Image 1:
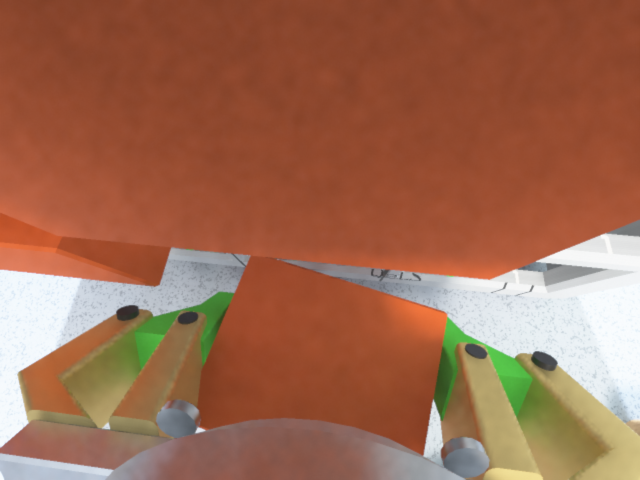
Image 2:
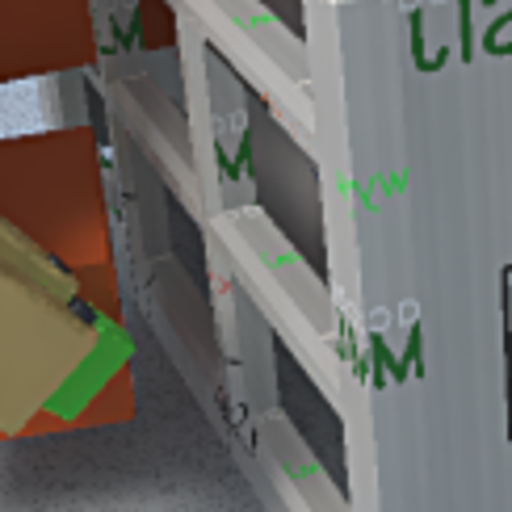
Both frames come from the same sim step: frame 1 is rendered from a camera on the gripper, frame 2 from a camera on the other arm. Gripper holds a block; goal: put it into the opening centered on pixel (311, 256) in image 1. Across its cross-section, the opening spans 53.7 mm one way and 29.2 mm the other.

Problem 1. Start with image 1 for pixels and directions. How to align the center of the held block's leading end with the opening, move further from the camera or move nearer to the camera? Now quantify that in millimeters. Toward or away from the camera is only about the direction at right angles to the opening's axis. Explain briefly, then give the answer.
Image 1: leading end at (343, 290), opening at (311, 256)
Image 2: leading end at (114, 264), opening at (165, 251)
Let g be the gap along the axis, d the offset away from image 1's camera, and s the offset to the right in image 1
s ≈ 11.4 mm
In image 1 it looks 9.0 mm out along the axis: 0.96 g + 0.29 d - 0.02 s = 9.0
In image 2 it looks 0.1 mm across the axis (down is positive): 0.87 d + 0.49 s = 0.1
Solving: g = 11.5 mm, d = -6.3 mm
Answer: further, 6.3 mm
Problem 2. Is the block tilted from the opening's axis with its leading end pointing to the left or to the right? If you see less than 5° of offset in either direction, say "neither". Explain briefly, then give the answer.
Leading end at (343, 290)
30 mm back along its center line: (312, 393)
If it were straight, that would be at (333, 399)
The difference has a component of 22.2 px to the left
At about 3.66 px/mm, that's 22.2 / 3.66 = 6.1 mm
Its tail end leans asin(6.1 / 30) = 12° that way, so its leading end points to the right
Answer: right
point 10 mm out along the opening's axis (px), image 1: (307, 285)
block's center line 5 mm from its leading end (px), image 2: (84, 269)
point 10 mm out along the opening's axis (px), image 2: (109, 265)
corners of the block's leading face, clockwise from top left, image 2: (94, 128), (116, 266), (136, 413), (112, 262)
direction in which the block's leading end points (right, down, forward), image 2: [0.99, -0.15, 0.04]
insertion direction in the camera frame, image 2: [0.95, -0.24, 0.21]
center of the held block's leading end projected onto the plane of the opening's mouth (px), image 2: (180, 248)
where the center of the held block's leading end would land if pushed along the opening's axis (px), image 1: (346, 254)
